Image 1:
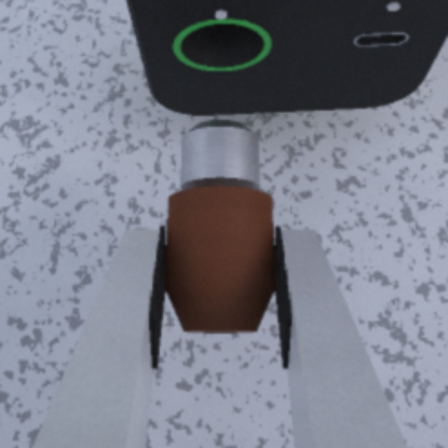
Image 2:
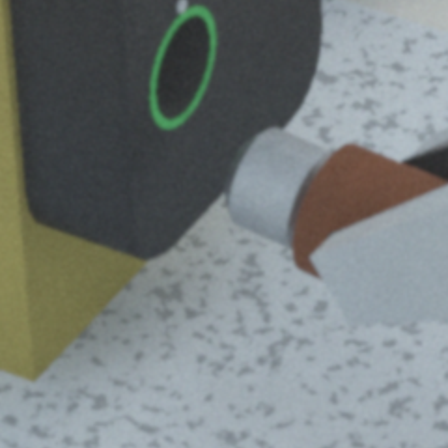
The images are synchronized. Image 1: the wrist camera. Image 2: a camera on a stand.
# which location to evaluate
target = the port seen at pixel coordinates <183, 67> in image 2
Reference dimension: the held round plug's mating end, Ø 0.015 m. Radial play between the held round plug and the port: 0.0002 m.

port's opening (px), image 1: (222, 46)
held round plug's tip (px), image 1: (220, 129)
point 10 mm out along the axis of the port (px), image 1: (224, 95)
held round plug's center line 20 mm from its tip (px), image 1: (220, 232)
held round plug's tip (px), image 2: (243, 171)
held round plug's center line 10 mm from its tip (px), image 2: (304, 196)
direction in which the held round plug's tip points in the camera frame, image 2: [-0.84, -0.36, 0.41]
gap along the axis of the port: 10 mm
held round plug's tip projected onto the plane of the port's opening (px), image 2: (182, 151)
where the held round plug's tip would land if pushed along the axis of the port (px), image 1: (218, 83)
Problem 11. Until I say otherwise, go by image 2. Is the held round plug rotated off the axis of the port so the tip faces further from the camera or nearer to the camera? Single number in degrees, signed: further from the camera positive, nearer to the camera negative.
-1
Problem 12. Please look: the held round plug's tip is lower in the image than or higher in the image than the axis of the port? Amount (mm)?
11 mm lower
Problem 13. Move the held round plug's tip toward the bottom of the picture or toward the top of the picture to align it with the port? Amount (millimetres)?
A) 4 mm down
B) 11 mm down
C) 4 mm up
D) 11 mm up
D
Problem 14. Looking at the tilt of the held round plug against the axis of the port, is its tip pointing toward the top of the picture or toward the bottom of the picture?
up
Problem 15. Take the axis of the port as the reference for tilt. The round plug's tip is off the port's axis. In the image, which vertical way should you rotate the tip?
Down
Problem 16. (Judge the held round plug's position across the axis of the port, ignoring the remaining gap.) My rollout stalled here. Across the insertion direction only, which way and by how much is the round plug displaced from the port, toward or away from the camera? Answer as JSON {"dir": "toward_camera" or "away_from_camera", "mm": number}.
{"dir": "away_from_camera", "mm": 8}
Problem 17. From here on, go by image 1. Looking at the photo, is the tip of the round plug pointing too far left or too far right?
It's pointing too far right.
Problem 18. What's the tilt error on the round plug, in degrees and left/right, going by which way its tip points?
2° right
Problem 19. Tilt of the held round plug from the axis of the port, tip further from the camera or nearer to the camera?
nearer
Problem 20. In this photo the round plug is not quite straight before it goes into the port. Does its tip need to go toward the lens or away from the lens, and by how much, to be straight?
Away from the lens, 4°
